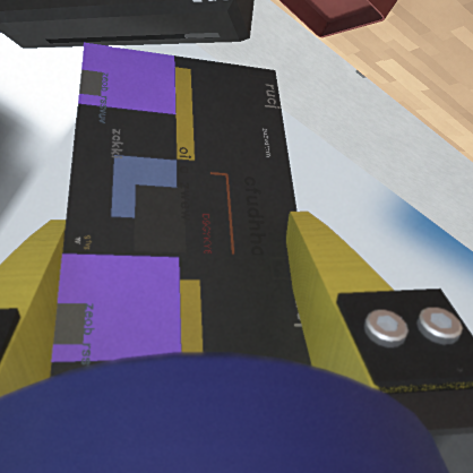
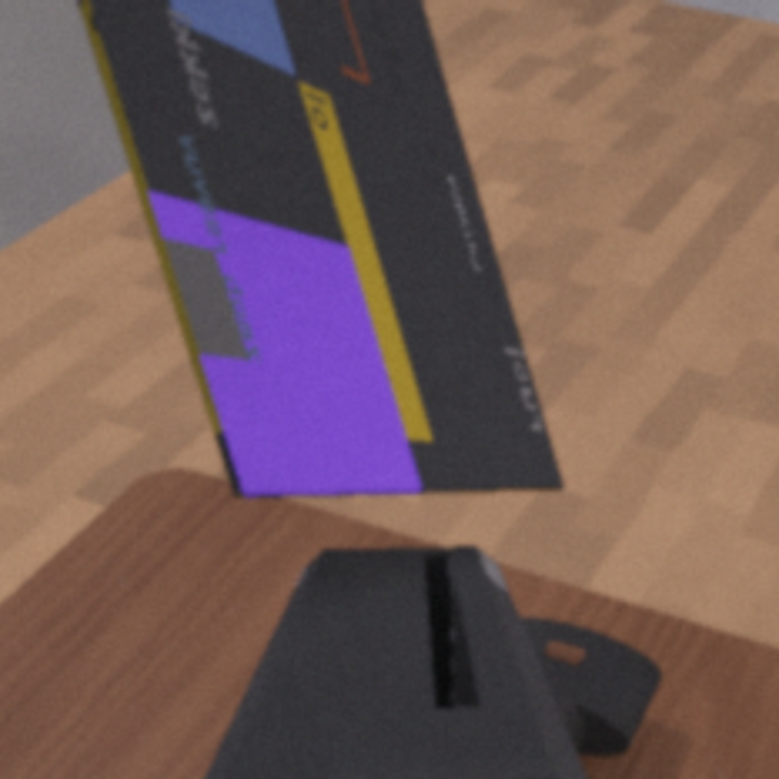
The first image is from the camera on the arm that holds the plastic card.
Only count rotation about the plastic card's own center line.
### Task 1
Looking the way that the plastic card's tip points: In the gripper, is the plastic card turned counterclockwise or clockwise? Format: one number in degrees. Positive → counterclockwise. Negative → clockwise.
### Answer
-12
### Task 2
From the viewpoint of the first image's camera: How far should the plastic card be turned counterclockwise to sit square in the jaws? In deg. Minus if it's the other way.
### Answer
12
